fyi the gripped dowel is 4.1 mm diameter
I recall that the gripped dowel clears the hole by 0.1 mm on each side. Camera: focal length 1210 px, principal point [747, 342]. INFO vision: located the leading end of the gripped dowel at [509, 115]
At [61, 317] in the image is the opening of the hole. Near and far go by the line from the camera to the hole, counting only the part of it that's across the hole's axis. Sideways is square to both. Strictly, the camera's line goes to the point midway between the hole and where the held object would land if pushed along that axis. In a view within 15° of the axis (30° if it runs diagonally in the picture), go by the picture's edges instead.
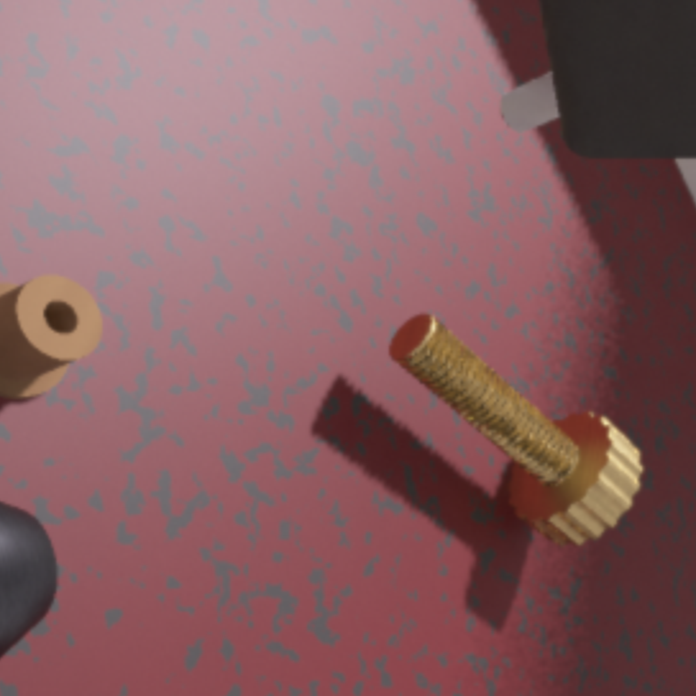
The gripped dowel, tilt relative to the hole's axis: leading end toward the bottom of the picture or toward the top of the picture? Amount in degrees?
0 degrees

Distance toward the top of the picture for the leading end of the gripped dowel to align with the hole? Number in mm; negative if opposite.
+0.5

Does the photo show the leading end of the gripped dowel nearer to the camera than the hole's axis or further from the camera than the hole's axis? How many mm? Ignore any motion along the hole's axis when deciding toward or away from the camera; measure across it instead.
0.4 mm further

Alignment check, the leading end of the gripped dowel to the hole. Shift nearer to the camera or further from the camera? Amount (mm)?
0.4 mm nearer

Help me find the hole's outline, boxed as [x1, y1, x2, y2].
[43, 300, 78, 334]

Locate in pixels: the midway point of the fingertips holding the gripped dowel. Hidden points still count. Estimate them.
[657, 84]

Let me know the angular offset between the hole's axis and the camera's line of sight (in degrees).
39

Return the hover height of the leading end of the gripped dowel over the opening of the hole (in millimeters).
69.0

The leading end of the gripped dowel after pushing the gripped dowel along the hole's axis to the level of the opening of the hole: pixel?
[66, 320]
